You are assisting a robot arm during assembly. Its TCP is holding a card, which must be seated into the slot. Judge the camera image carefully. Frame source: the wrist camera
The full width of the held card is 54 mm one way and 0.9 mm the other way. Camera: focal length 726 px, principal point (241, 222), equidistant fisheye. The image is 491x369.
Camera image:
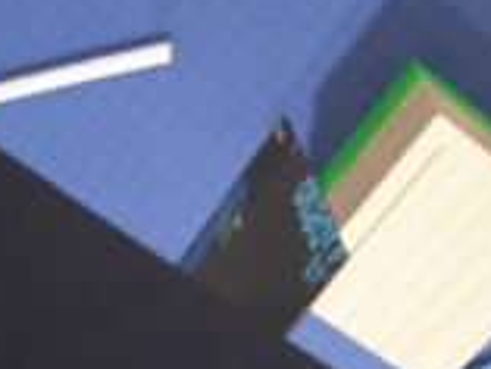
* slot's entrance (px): (380, 218)
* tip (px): (226, 196)
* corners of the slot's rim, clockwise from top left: (437, 148), (440, 151), (327, 283), (324, 281)
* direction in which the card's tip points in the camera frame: [-0.05, -0.38, 0.92]
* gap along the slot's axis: 15 mm
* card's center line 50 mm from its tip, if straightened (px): (188, 289)
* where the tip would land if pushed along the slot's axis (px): (234, 176)
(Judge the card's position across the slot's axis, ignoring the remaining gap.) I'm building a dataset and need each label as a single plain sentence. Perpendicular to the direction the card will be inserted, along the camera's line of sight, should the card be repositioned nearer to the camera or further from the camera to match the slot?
It should be repositioned further from the camera.
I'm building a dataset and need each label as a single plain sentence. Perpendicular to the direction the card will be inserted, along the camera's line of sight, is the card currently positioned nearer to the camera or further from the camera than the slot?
It is positioned nearer to the camera.
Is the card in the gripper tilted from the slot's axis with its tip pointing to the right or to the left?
left
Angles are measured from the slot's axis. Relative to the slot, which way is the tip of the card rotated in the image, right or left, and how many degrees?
Left, 10 degrees
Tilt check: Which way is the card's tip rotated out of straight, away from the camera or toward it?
The tip is rotated 3° away from the camera.
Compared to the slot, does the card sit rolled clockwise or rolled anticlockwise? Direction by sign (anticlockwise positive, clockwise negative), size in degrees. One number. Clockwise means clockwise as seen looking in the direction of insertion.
0
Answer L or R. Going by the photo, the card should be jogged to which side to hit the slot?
R
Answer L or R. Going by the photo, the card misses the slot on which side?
L
